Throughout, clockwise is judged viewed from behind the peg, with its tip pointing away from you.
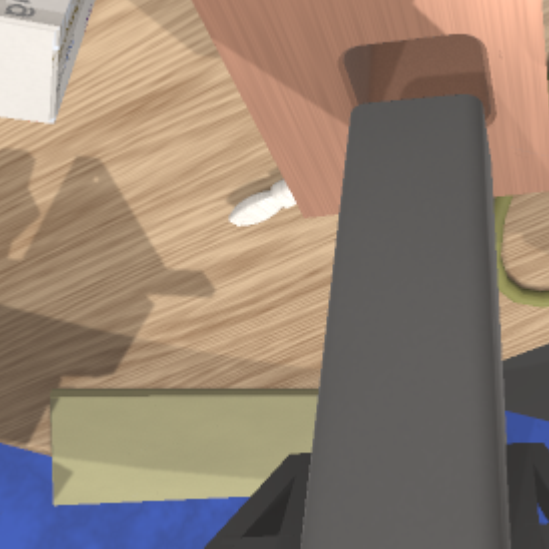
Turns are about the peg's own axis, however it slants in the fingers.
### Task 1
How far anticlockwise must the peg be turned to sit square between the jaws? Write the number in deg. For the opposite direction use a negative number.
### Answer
-4.3
